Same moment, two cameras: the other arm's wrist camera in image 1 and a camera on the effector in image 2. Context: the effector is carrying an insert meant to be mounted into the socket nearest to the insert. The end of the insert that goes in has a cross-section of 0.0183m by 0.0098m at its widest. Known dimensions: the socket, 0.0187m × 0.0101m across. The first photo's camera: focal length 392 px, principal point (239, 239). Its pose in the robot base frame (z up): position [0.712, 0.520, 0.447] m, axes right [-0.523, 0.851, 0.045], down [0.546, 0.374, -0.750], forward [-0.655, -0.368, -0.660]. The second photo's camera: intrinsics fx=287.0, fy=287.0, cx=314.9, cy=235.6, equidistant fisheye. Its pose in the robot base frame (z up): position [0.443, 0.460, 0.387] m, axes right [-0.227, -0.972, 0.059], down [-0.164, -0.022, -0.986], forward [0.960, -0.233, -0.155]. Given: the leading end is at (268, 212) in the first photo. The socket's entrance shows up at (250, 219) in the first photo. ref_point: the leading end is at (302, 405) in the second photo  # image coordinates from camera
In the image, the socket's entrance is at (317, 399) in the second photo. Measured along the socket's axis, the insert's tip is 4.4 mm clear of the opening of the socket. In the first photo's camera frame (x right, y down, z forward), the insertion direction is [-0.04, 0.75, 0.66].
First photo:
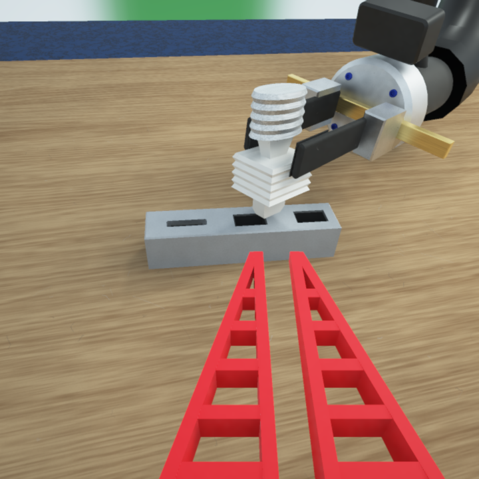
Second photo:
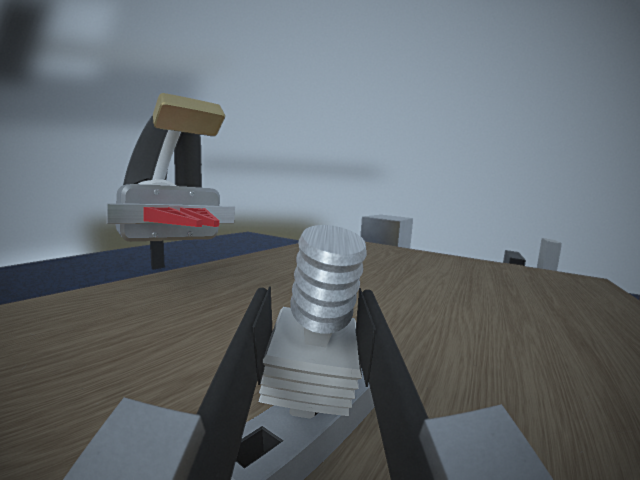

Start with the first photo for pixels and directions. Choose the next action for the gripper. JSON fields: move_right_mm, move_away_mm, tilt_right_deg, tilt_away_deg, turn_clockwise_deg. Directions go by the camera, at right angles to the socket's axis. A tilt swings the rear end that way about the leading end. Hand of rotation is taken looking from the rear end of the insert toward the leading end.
{"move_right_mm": -10.7, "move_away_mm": -3.0, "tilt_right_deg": 1, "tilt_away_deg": -8, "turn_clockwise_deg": 34}

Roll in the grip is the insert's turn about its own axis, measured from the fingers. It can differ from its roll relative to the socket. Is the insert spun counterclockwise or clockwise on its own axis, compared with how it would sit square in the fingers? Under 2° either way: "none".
clockwise
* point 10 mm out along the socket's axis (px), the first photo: (251, 206)
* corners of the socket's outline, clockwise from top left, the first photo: (234, 215), (263, 213), (266, 223), (236, 225)
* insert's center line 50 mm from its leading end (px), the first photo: (276, 133)
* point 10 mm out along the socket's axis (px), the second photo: (318, 383)
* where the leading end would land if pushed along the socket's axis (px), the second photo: (302, 412)
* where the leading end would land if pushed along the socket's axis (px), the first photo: (267, 218)

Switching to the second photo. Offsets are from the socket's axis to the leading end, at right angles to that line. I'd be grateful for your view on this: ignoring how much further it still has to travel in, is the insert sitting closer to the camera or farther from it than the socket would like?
closer

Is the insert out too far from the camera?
No
